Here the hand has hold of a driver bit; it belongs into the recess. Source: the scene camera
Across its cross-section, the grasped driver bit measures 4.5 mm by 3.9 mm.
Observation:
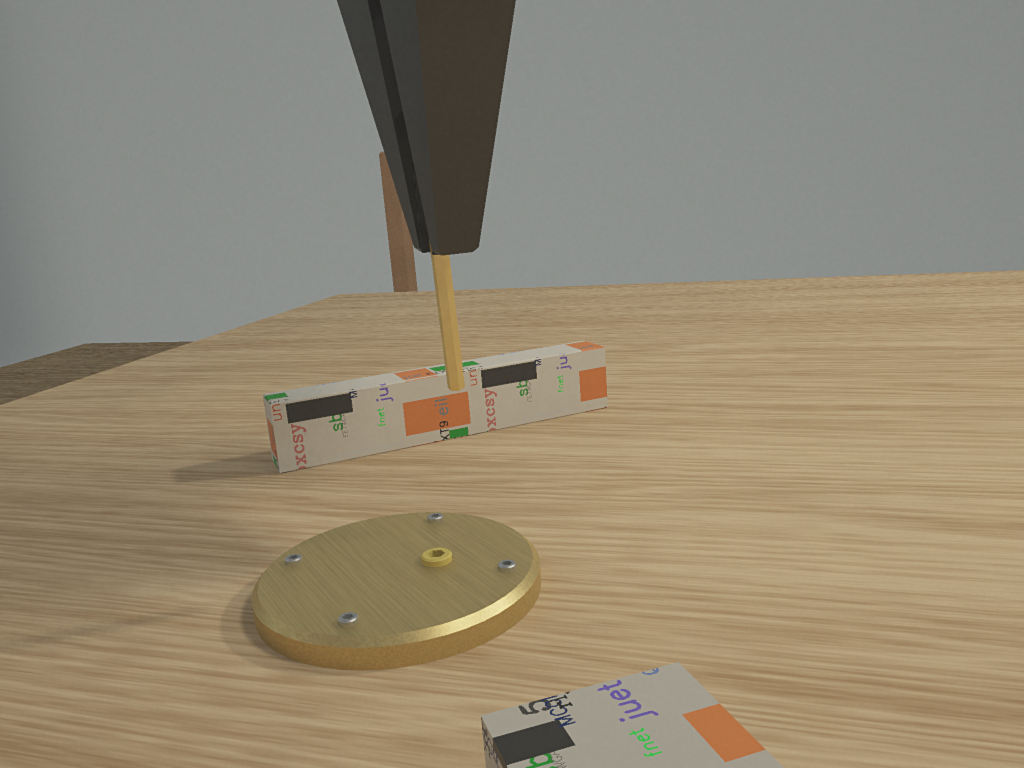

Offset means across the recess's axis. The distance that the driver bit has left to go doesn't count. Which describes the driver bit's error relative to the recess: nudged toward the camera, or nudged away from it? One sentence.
It's nudged away from the camera.
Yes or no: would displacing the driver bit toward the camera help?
Yes
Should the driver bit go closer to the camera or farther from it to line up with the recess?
Closer
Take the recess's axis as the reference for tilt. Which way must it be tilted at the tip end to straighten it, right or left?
left
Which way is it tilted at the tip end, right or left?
right
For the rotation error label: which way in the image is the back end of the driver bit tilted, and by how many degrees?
Left, 2°
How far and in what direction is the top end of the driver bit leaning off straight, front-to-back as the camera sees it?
11° toward the camera
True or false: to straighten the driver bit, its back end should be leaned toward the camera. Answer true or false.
false
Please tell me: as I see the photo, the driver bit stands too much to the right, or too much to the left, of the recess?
Too much to the right
